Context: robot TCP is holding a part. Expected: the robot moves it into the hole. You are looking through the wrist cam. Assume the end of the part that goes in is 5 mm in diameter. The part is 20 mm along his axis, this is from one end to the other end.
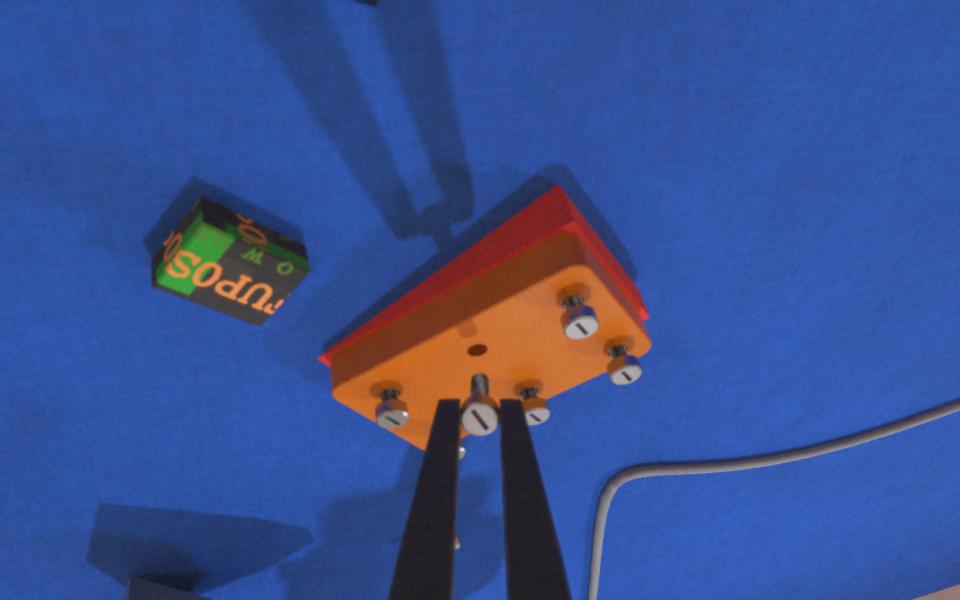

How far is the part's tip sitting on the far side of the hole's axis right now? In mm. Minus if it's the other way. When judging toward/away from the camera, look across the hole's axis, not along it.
-3.7
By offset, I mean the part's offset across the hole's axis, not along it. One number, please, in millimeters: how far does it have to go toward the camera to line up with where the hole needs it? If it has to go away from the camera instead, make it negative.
-3.7 mm
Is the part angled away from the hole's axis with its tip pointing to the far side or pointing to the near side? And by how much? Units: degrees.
30 deg to the far side
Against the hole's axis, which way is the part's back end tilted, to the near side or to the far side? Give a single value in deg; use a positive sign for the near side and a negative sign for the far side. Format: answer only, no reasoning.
30
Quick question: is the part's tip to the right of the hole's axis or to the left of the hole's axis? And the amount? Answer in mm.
0.9 mm left
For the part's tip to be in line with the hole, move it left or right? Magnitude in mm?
0.9 mm right
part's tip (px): (480,380)
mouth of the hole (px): (477,350)
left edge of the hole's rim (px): (467,352)
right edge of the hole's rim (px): (487,348)
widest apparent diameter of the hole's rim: 21 px
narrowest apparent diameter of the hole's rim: 12 px
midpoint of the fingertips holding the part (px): (479,409)
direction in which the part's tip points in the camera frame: [0.00, -0.37, 0.93]
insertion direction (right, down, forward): [-0.16, -0.76, 0.63]
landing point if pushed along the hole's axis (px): (472,343)
